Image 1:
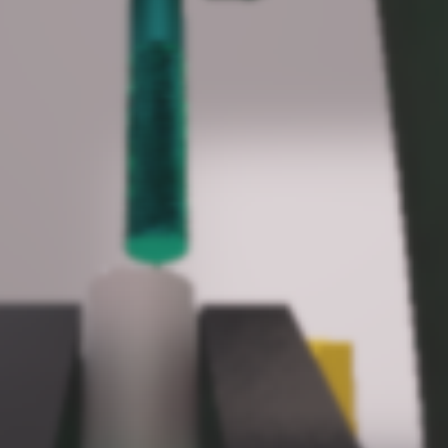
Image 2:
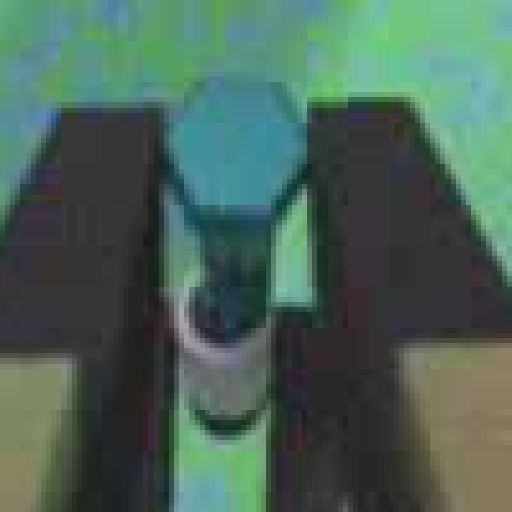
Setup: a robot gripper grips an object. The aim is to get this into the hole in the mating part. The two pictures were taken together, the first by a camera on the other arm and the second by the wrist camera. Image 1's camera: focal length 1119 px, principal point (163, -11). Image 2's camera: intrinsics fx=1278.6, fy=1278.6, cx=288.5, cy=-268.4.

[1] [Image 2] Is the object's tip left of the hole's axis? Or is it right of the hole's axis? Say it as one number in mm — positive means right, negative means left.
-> 2.2
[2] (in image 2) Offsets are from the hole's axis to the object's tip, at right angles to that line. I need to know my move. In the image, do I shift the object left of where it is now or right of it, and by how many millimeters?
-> Left of it, 2.2 mm
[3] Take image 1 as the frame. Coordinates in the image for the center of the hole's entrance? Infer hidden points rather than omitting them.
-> (141, 289)
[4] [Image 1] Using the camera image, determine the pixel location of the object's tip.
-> (157, 250)
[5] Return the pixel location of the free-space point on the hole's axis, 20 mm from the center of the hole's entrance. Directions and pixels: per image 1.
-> (142, 169)
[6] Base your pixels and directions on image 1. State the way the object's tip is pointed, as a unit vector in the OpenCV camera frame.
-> [0.01, 0.75, -0.66]
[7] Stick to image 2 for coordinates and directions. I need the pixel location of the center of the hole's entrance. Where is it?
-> (224, 309)
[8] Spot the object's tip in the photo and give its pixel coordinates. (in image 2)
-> (238, 302)
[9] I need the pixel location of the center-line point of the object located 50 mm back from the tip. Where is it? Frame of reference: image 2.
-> (237, 191)
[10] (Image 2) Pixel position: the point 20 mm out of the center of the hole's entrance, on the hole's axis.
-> (222, 272)
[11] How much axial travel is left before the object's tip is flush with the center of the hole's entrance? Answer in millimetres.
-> 5.9 mm
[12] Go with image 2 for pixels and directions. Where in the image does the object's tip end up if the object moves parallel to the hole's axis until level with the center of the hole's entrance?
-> (238, 312)
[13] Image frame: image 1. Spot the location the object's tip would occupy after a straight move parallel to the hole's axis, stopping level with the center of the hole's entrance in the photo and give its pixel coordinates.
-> (157, 288)
